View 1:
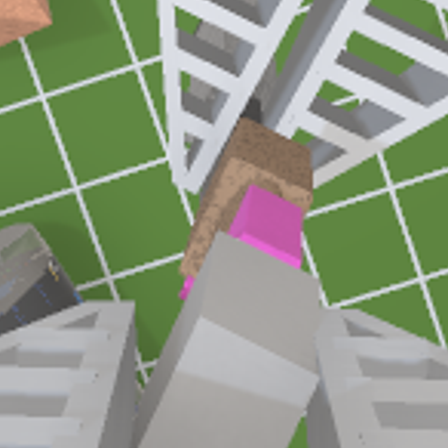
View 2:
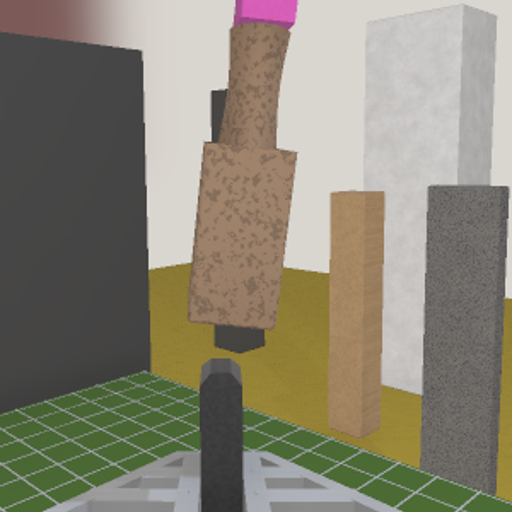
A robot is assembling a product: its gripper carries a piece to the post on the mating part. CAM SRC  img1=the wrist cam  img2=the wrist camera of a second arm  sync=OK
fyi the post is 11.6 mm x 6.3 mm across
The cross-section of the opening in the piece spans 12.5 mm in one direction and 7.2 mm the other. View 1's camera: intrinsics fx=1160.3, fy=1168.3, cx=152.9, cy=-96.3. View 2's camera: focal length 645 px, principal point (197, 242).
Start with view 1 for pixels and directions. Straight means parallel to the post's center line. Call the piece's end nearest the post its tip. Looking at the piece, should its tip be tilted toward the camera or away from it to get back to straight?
toward

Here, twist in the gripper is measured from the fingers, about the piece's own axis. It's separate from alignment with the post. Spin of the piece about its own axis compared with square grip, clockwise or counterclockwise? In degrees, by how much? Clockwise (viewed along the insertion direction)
24° clockwise

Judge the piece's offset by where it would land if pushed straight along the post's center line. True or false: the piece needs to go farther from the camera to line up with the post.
True

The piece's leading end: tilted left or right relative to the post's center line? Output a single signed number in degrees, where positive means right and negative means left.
4

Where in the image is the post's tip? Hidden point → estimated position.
(232, 207)

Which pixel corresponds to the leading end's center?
(253, 184)

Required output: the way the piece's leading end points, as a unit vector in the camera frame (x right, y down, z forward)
[0.13, -0.04, 0.99]

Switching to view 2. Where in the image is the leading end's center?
(228, 309)

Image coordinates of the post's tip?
(220, 365)

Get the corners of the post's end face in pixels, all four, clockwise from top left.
(211, 358), (230, 358), (231, 373), (210, 373)

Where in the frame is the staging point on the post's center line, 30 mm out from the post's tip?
(218, 170)

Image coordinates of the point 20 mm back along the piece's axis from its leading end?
(244, 166)

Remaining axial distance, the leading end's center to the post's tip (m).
0.0104 m

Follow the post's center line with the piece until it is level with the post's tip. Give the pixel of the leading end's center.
(228, 382)

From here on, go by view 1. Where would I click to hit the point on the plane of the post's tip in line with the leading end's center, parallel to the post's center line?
(251, 156)

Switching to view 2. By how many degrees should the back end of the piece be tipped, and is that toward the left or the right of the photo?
7°, toward the left.

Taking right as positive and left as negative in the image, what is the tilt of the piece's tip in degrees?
-7°
